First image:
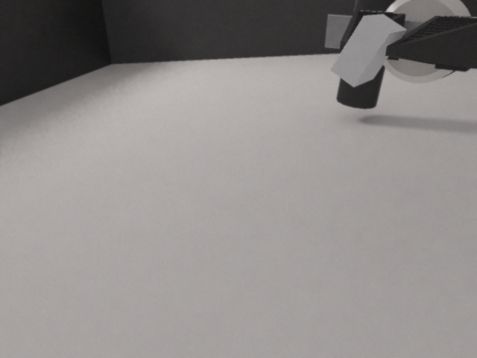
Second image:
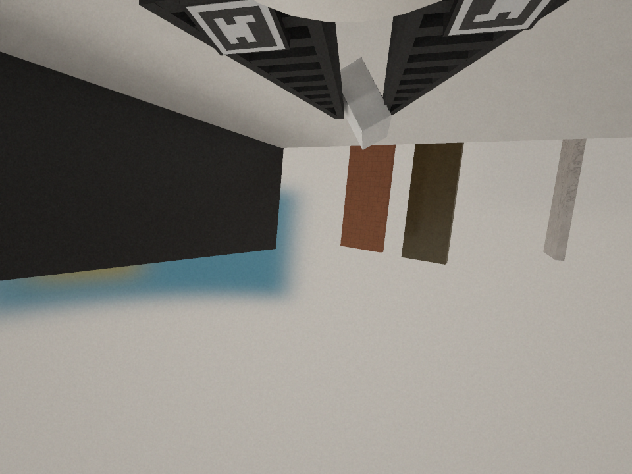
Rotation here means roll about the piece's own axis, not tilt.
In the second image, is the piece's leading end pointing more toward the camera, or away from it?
away

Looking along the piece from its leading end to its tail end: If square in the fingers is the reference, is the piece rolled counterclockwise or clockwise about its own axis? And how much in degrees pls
27° clockwise
